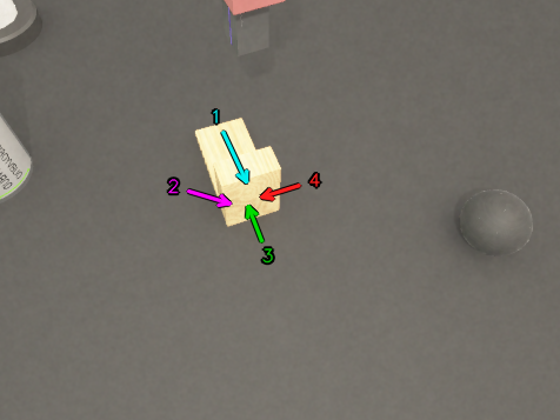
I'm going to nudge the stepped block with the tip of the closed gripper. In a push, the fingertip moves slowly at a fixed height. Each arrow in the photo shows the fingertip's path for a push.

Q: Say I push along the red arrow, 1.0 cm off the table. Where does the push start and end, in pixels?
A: From (298, 185) to (262, 197)

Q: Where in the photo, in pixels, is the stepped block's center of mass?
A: (241, 176)

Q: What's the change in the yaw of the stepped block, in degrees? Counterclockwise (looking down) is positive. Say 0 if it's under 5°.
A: -19
